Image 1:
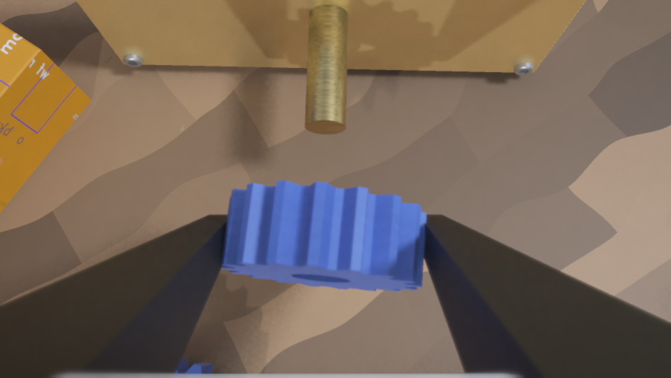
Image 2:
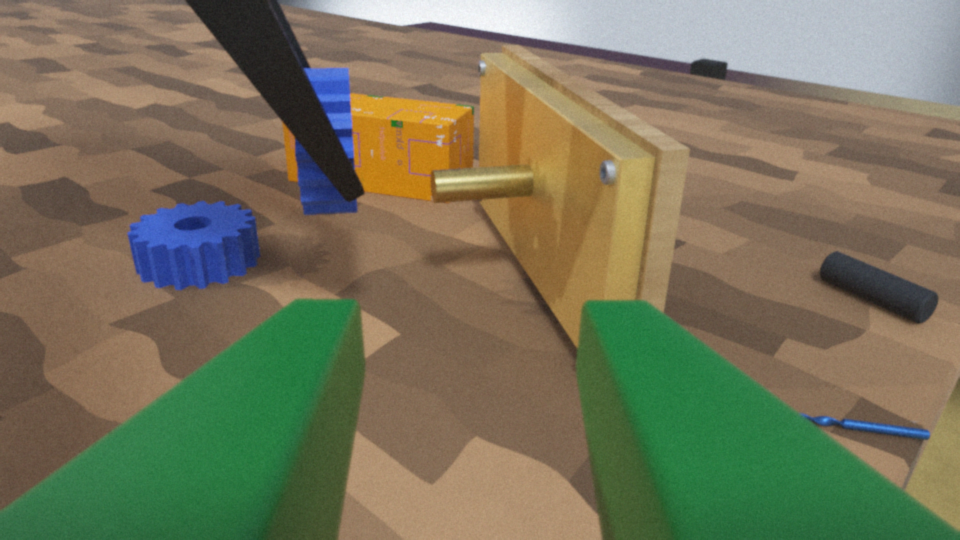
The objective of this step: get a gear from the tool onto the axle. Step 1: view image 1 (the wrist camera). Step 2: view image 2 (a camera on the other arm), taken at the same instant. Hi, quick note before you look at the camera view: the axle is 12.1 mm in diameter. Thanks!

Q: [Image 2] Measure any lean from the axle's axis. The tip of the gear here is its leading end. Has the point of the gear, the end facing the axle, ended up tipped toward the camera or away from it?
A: Toward the camera

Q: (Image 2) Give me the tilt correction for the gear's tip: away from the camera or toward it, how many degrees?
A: Away from the camera, 4.0°

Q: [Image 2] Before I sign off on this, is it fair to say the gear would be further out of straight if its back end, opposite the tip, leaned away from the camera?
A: Yes

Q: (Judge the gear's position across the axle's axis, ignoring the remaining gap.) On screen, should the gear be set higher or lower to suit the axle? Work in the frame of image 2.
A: lower

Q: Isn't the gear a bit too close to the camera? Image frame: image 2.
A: Yes

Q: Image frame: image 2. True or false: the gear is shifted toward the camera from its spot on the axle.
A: True
